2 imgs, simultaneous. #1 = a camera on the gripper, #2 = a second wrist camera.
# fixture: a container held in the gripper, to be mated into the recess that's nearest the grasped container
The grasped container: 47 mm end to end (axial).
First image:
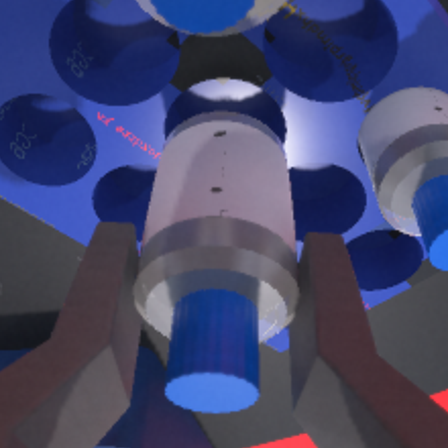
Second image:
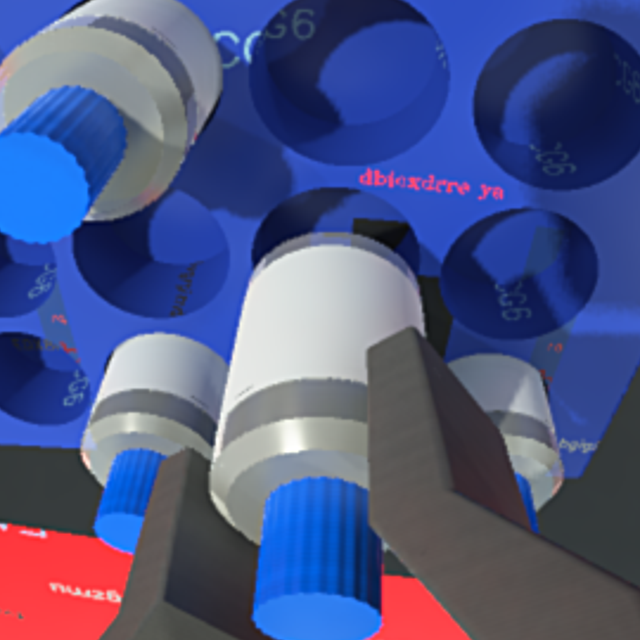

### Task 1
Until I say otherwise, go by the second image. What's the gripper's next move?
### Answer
It's lined up and straight, so push it straight in.
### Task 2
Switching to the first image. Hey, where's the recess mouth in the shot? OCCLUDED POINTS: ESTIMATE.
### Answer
(225, 132)
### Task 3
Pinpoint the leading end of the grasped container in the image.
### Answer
(223, 158)
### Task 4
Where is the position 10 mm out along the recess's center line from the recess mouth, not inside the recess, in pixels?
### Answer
(223, 162)
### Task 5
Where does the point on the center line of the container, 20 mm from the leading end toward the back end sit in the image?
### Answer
(219, 234)
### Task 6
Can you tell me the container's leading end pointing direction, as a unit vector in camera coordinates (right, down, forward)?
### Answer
[0.03, -0.78, 0.62]
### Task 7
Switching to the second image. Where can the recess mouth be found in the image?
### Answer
(335, 261)
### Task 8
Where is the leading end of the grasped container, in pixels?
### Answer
(333, 297)
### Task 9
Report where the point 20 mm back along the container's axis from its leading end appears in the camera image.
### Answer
(328, 401)
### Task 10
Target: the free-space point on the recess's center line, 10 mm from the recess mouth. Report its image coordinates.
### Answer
(333, 301)
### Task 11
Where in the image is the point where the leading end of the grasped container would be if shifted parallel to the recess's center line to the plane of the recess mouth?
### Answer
(335, 261)
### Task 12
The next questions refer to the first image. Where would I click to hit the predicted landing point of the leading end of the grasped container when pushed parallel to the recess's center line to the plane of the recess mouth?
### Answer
(225, 132)
